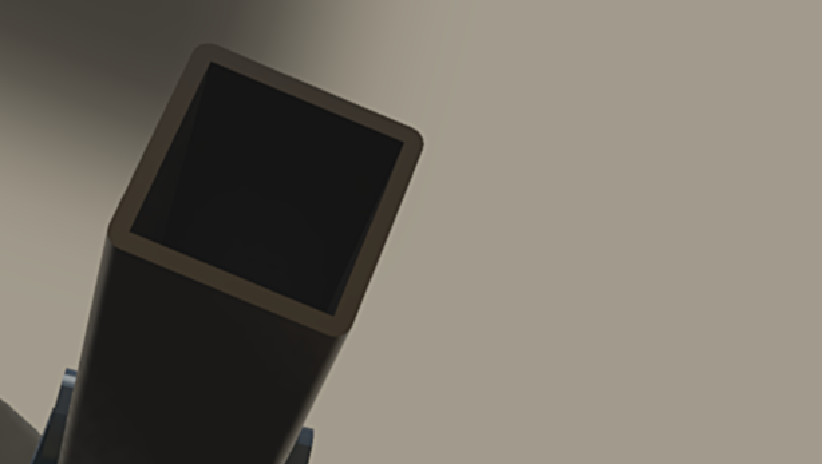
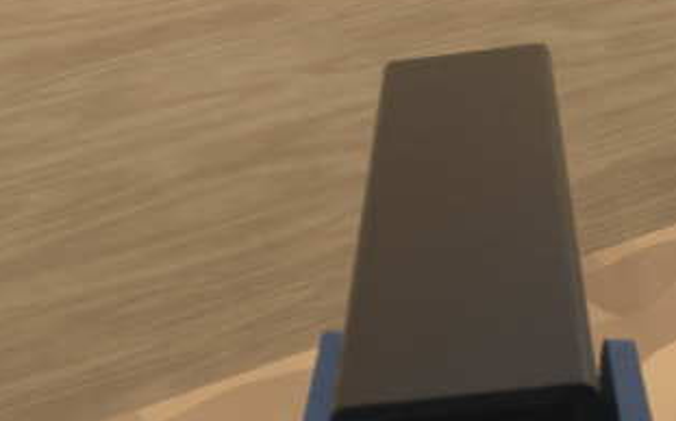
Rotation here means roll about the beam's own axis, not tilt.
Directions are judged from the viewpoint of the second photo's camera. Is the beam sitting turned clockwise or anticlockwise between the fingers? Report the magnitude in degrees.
Anticlockwise, 9°
